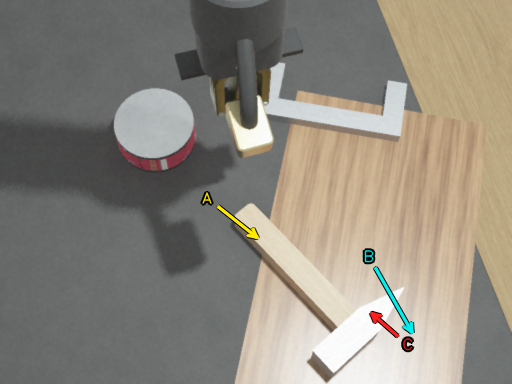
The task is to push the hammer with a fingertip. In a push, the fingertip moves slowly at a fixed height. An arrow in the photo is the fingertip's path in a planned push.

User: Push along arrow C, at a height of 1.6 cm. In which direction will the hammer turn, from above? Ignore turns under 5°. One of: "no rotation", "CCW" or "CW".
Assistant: CCW

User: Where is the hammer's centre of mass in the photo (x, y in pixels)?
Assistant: (349, 328)
